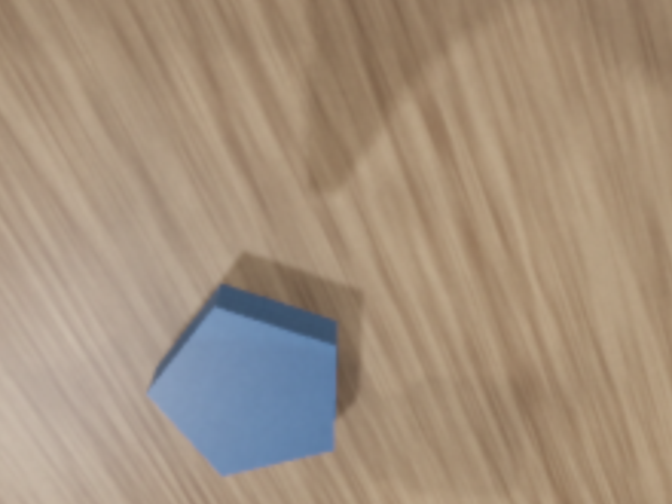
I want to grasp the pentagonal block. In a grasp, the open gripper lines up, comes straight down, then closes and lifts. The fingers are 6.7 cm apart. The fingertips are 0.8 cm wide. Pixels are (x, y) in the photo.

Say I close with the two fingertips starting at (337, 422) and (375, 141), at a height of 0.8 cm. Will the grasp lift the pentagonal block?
No
